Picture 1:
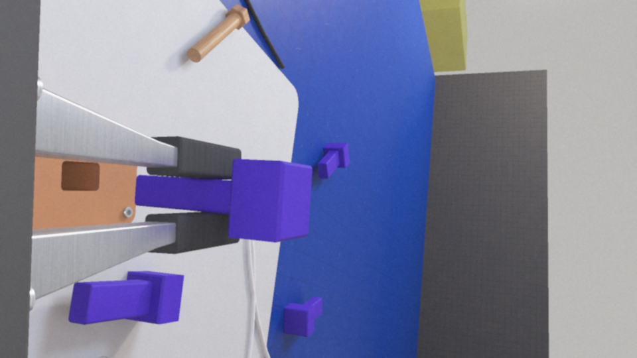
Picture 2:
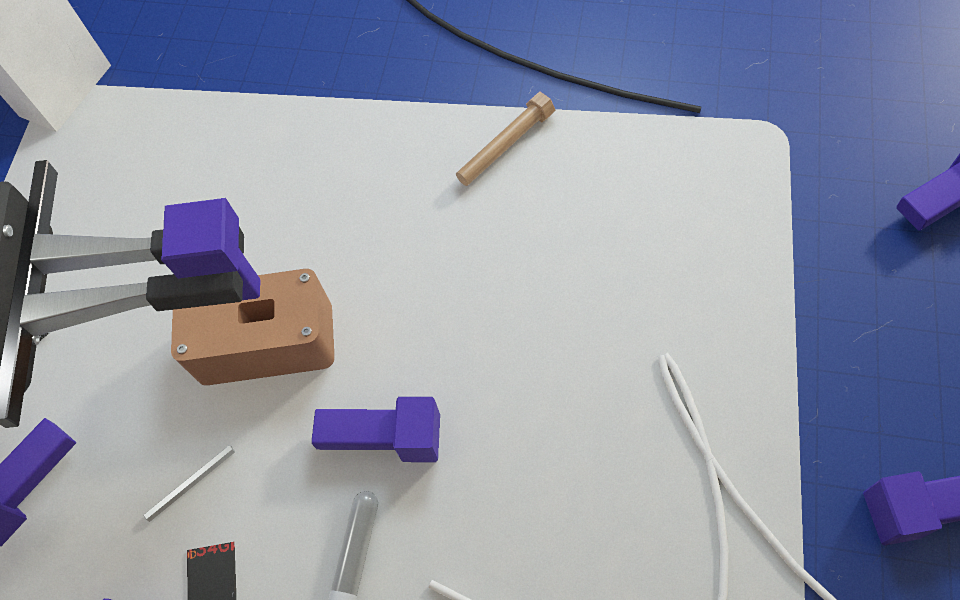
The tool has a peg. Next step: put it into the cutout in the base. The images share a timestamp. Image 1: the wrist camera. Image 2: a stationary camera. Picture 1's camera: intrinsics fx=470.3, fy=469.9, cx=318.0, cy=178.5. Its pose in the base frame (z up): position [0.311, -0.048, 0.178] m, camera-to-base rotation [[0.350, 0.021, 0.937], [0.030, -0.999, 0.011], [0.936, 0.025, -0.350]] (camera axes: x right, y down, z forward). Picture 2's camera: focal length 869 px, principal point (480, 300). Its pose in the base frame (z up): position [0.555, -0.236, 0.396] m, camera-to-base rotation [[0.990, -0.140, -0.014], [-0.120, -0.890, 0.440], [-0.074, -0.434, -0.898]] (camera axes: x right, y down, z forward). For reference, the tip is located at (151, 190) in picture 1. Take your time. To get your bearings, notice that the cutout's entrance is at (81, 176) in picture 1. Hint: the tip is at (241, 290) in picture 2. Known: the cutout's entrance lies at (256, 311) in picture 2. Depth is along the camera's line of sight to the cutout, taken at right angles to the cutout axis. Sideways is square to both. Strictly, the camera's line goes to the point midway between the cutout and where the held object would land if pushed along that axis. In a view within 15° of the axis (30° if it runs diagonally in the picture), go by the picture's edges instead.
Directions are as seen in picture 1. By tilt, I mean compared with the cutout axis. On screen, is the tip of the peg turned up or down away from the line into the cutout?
up
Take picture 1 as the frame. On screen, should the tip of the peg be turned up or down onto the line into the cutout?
down
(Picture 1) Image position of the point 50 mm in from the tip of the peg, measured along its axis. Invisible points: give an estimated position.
(278, 200)
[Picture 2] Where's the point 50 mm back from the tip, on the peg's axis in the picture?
(199, 235)
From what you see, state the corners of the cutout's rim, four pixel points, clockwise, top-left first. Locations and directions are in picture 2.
(238, 303), (274, 298), (274, 319), (238, 324)
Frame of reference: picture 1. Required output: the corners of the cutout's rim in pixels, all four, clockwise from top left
(61, 160), (100, 163), (99, 190), (60, 191)
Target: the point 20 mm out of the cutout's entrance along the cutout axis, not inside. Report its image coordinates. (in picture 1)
(123, 177)
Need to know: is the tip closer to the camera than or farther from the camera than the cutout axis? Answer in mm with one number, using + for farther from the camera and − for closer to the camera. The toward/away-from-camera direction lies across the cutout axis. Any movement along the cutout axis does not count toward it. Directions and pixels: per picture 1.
2.7
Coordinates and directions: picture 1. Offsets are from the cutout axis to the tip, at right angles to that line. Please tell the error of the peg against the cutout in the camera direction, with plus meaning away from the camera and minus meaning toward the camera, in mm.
+2.7 mm
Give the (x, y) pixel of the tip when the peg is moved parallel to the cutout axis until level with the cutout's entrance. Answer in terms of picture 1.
(86, 187)
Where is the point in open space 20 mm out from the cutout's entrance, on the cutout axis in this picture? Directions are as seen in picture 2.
(242, 292)
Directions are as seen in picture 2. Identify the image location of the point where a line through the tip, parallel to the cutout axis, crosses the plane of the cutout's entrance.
(261, 318)
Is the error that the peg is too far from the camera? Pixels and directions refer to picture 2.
No
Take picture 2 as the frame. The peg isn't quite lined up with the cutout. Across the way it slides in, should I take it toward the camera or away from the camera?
away
